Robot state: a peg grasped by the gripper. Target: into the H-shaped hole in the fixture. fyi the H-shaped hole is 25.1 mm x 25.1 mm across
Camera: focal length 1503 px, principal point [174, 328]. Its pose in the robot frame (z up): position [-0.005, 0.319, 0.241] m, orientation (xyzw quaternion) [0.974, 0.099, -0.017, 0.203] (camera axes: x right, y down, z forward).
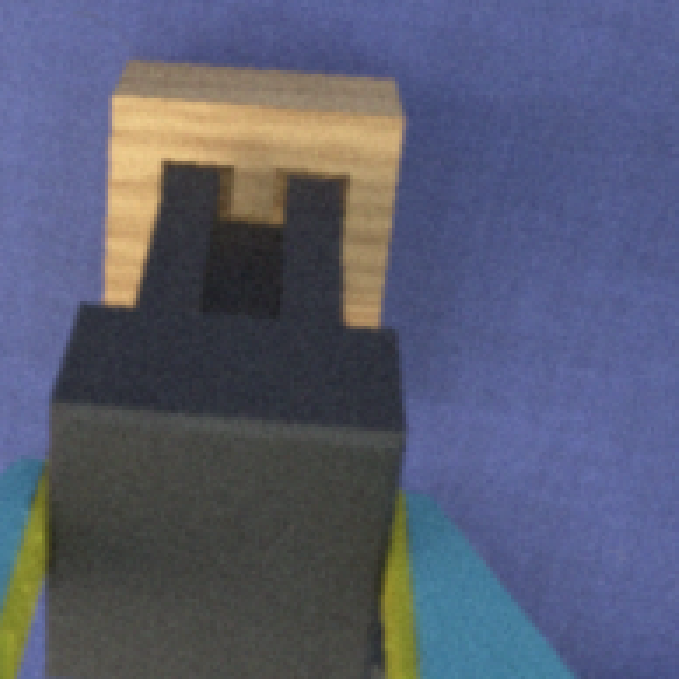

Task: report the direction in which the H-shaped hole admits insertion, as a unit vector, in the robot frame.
[0.00, 0.00, -1.00]

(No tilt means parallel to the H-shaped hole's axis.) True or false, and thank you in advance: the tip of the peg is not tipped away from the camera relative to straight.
True

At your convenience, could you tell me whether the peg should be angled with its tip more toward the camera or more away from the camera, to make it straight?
Away

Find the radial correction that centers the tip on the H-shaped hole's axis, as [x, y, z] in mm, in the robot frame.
[0.5, -3.1, 0.0]

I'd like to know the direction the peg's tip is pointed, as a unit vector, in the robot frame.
[0.00, 0.08, -1.00]

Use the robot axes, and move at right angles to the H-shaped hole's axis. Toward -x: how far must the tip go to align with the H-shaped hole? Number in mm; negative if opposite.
-0.5

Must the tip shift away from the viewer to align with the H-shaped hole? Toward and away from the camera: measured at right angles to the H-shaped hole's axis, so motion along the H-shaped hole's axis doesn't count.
yes

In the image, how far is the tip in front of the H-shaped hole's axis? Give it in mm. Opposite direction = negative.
+3.2
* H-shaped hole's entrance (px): [248, 255]
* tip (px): [247, 251]
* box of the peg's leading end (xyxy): [159, 166, 340, 331]
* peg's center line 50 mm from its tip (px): [226, 456]
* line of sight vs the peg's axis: 25°
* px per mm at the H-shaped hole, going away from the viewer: 6.9
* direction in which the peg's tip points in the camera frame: [0.09, -0.46, 0.88]
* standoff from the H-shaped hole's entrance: 6.9 mm
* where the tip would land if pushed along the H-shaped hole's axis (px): [249, 233]
